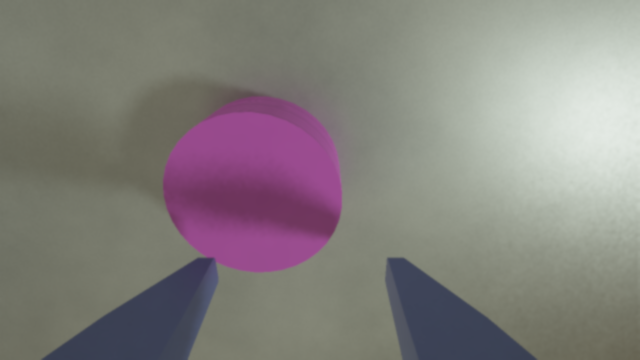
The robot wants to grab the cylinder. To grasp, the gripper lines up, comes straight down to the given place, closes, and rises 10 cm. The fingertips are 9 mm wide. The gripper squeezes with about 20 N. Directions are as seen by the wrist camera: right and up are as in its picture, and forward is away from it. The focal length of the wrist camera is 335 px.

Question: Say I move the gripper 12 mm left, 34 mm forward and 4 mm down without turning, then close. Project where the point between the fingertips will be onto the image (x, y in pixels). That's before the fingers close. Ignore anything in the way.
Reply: (275, 256)

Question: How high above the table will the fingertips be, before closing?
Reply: 13 mm

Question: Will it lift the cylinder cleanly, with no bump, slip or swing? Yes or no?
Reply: No
